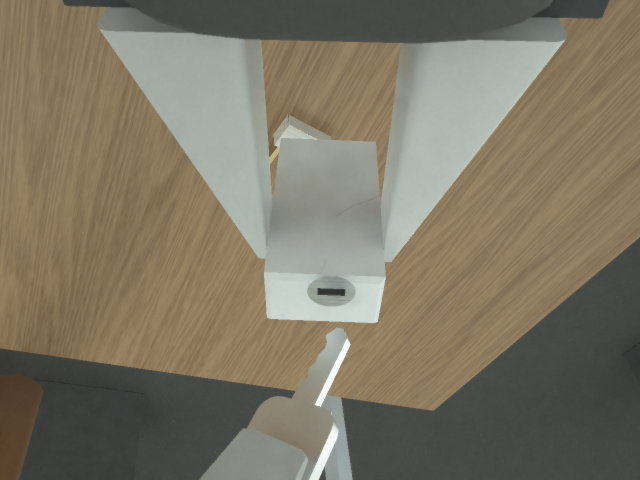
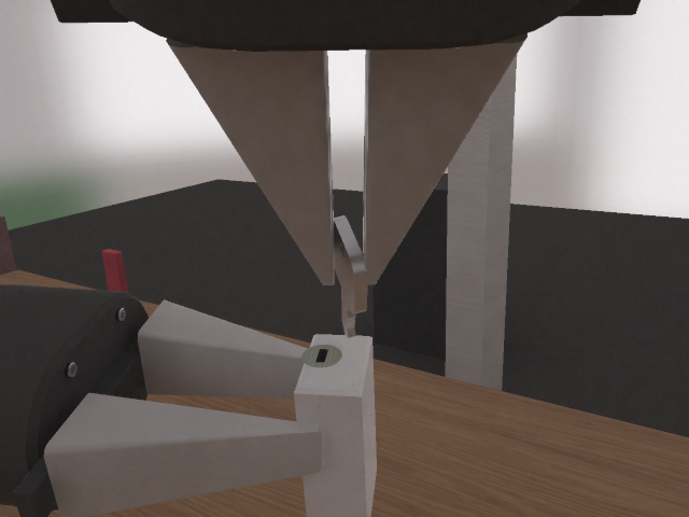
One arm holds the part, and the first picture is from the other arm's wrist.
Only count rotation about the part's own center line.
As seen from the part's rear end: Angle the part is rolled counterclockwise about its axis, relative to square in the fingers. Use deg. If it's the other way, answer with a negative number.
16.9
